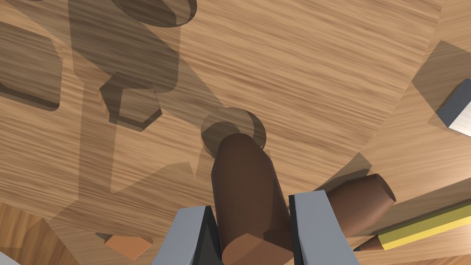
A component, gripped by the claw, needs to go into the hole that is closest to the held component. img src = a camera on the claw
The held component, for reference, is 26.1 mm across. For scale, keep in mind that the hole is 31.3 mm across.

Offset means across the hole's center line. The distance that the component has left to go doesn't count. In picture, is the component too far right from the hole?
Yes

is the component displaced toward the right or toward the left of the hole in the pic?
toward the right

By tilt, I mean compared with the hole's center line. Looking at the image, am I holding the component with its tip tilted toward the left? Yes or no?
Yes

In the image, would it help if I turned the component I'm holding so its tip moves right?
Yes

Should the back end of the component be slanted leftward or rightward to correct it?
It should be slanted leftward.

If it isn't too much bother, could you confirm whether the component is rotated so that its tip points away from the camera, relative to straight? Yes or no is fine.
No

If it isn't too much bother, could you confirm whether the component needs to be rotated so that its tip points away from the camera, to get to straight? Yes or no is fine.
Yes
